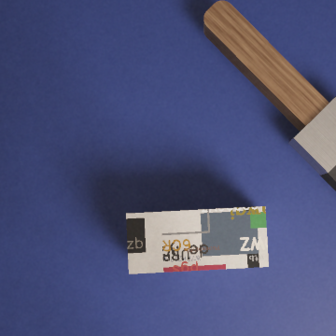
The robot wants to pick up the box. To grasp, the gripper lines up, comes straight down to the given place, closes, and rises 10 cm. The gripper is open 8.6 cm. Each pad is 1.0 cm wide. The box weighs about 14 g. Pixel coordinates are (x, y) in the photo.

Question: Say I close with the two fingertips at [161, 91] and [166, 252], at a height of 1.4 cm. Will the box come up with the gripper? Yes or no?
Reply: No
